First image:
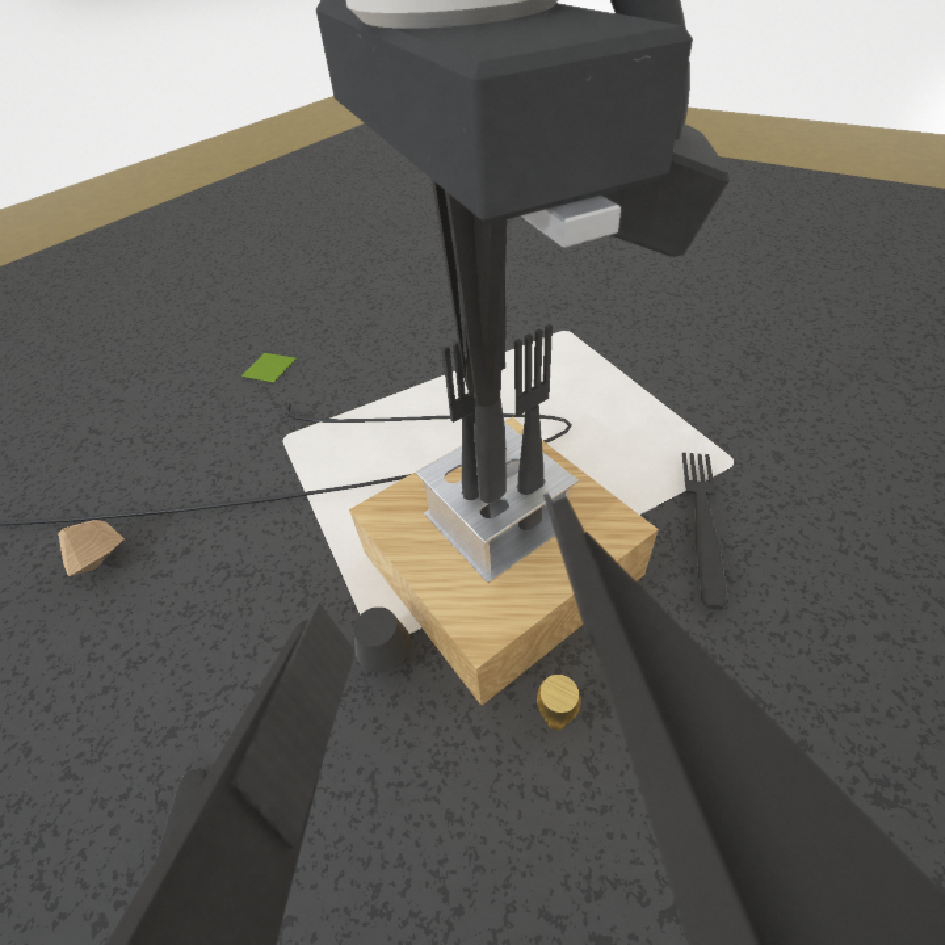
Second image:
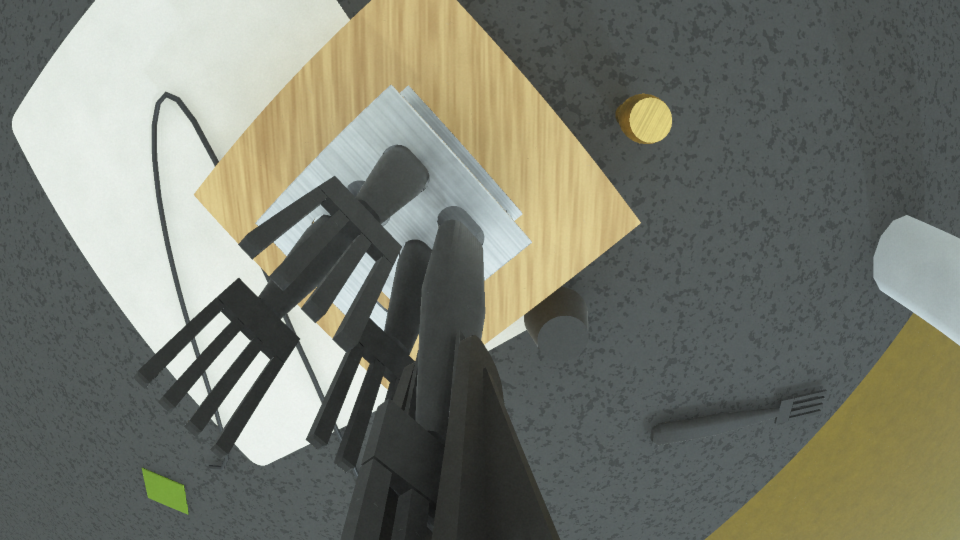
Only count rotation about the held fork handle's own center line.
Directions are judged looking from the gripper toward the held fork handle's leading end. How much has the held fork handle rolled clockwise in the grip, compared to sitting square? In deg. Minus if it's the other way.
-13
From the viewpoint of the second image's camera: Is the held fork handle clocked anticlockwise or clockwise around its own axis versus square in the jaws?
anticlockwise
